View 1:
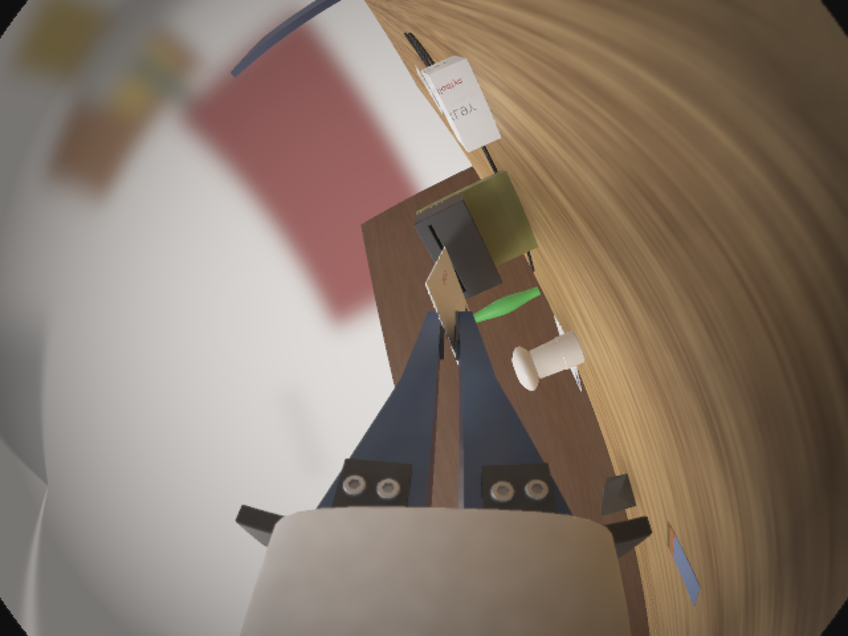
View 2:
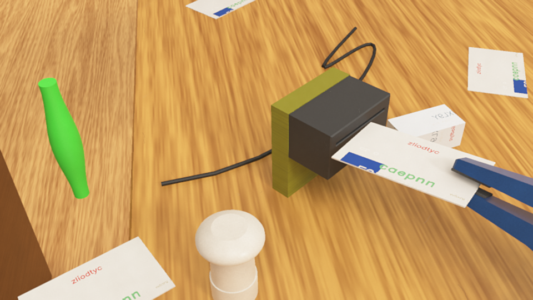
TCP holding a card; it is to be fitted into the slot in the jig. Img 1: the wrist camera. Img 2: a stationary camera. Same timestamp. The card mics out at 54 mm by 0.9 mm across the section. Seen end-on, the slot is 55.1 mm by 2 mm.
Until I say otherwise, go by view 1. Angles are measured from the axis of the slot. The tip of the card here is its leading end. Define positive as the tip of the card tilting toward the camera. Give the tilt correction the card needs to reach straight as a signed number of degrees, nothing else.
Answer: 6.7
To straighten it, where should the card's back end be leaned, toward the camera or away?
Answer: It should be leaned away from the camera.
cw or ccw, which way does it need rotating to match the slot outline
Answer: ccw
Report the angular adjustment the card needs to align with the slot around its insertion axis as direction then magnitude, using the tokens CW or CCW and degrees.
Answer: CCW 5.5
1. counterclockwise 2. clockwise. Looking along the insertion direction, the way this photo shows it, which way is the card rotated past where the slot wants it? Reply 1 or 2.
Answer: 2
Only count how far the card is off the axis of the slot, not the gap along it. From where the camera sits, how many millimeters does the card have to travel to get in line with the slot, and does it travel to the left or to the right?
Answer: 5.1 mm, to the left
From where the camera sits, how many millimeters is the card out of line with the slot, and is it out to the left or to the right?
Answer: 5.1 mm, to the right
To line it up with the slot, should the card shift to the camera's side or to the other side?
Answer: the camera's side
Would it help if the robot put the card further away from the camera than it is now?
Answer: No
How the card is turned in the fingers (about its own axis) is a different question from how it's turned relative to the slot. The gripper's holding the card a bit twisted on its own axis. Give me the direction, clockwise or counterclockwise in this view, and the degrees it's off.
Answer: Counterclockwise, 20.8°
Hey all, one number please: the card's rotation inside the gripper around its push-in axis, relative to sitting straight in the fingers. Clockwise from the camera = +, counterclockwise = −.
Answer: -20.8°
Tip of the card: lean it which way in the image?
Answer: Left
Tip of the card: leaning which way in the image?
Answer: Right
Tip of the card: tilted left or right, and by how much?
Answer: Right by 5.5°
